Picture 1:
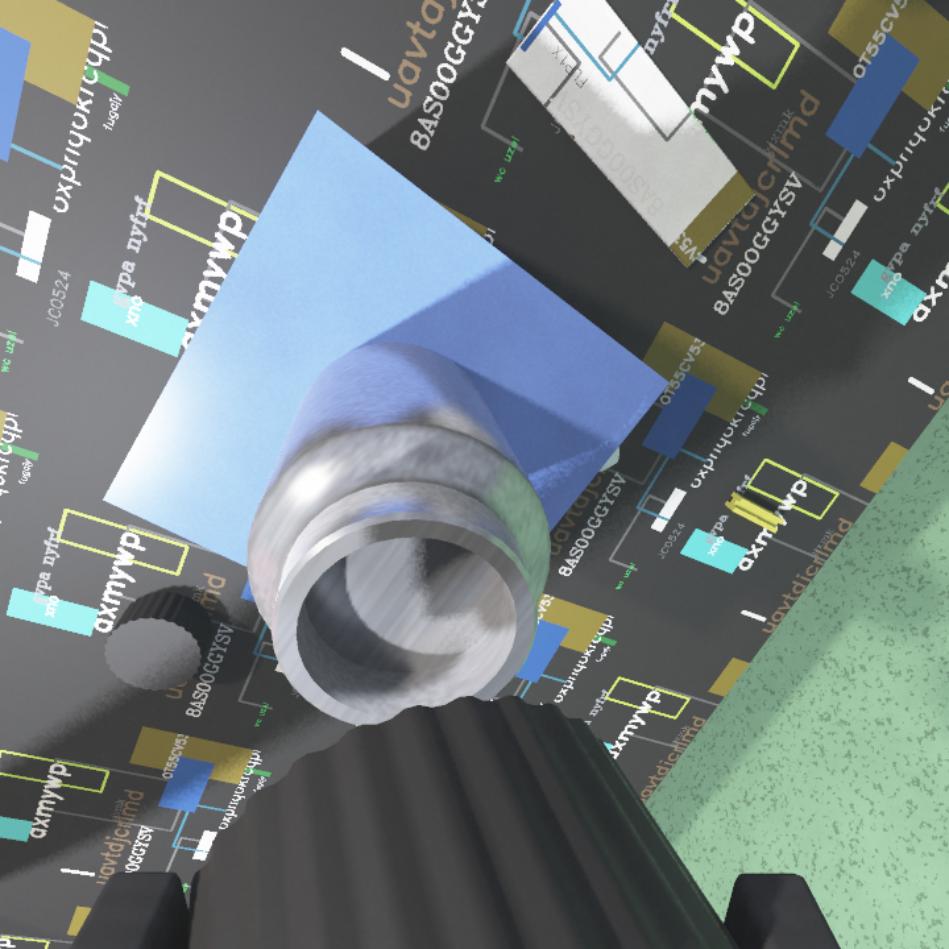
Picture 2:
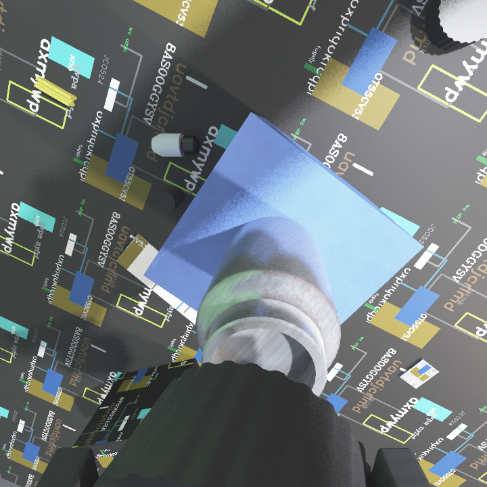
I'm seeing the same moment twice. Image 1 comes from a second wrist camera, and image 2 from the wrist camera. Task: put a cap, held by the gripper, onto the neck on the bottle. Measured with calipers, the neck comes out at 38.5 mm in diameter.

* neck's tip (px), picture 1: (409, 633)
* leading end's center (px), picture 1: (424, 865)
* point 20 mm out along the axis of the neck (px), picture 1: (417, 744)
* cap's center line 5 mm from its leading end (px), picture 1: (438, 915)
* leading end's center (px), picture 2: (253, 453)
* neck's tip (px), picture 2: (262, 372)
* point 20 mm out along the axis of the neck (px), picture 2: (256, 432)
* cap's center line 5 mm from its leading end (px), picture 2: (246, 477)
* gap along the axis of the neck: 29.8 mm
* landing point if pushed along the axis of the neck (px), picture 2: (263, 355)
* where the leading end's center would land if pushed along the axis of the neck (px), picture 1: (410, 668)

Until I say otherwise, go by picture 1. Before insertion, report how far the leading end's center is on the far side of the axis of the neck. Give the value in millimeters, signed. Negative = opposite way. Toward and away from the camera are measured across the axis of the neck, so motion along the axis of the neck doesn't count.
6.5

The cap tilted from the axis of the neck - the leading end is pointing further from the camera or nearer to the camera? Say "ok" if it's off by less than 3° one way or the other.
ok

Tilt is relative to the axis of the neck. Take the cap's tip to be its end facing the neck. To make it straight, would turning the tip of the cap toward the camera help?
No

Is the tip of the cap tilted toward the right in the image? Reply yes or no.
no

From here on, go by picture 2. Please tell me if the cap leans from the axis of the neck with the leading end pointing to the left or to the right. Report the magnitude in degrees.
right, 11°

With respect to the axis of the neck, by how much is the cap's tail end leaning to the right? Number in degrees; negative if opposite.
-11
